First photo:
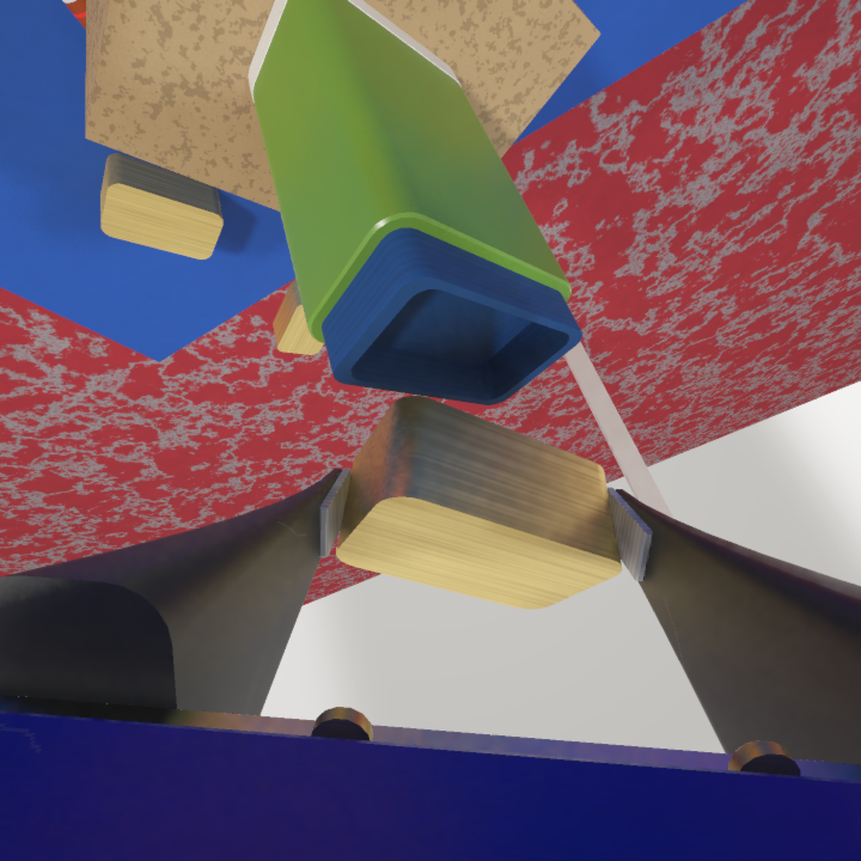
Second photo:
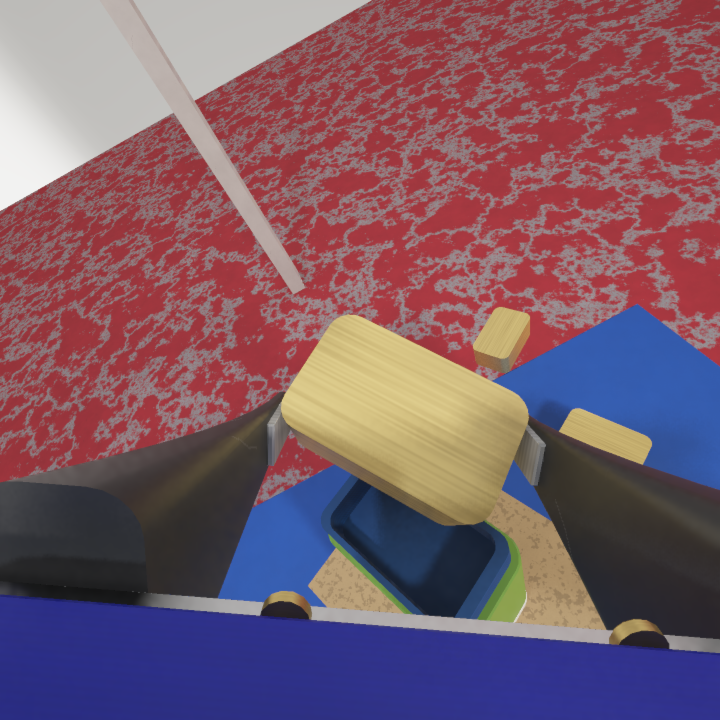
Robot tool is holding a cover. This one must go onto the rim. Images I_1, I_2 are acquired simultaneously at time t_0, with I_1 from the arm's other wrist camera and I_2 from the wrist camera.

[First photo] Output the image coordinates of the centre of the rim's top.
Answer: [466, 356]

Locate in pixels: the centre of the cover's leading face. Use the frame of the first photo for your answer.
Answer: [477, 469]

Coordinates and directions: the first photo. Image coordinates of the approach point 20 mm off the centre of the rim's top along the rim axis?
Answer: [497, 433]

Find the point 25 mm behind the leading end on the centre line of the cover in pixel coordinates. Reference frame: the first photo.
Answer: [476, 561]

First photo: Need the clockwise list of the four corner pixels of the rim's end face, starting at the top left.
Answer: [414, 270], [590, 334], [497, 406], [324, 381]

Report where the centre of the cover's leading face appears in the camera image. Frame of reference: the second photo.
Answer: [395, 431]

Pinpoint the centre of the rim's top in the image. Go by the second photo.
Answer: [406, 531]

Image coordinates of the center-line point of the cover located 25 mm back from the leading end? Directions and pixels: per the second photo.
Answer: [404, 409]

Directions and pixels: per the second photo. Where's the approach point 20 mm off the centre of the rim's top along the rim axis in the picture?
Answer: [388, 513]

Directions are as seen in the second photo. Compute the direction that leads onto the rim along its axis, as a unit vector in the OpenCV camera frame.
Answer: [0.33, 0.56, 0.76]

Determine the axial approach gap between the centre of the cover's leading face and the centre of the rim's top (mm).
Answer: 17.5 mm

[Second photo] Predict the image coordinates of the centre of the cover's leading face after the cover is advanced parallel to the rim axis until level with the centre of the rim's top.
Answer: [408, 452]

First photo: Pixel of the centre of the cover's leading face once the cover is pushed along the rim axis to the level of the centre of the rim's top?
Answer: [456, 411]

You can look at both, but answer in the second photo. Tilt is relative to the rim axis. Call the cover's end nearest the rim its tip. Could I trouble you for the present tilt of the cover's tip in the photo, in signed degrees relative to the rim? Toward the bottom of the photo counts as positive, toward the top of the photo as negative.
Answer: -13.8°

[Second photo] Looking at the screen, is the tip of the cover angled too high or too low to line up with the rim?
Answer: Too high

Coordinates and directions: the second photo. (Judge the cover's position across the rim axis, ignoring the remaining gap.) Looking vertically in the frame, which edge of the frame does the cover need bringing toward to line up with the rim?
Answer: The bottom edge

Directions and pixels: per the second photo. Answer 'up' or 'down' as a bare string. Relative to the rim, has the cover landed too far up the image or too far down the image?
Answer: up

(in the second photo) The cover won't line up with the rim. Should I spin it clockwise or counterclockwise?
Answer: Spin it 10.1° clockwise.

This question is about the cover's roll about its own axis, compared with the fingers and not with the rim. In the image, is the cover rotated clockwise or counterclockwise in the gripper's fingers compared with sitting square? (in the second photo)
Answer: clockwise

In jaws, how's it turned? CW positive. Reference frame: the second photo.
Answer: +24.7°

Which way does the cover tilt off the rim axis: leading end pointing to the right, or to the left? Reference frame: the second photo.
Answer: left

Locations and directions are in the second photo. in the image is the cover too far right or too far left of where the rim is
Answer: too far right

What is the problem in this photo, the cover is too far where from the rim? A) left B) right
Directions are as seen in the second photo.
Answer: B

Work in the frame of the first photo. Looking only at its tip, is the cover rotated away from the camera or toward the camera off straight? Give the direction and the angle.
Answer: Away from the camera, 18.0°
